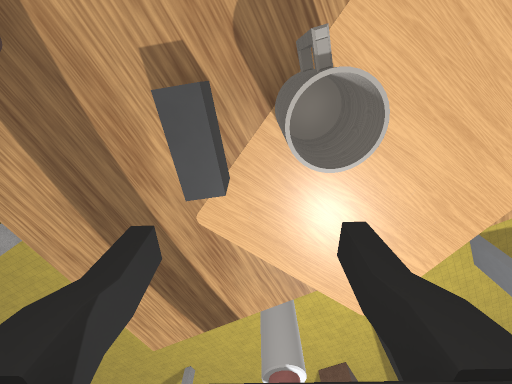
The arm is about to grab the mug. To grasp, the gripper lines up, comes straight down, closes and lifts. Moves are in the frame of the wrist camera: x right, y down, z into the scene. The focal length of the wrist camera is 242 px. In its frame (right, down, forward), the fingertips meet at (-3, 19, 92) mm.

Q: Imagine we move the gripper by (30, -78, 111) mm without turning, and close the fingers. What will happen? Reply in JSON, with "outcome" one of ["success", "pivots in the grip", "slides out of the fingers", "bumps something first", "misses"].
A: {"outcome": "success"}

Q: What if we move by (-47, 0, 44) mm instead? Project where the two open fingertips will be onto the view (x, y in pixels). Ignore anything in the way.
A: (106, 226) and (228, 224)

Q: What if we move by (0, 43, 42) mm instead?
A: (188, 304) and (312, 302)

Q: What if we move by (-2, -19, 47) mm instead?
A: (188, 193) and (308, 191)

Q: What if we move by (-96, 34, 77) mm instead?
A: (66, 267) and (164, 265)

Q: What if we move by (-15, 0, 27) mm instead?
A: (150, 231) and (290, 228)

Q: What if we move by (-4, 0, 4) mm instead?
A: (153, 240) and (326, 237)

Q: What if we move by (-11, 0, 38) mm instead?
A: (166, 228) and (294, 225)
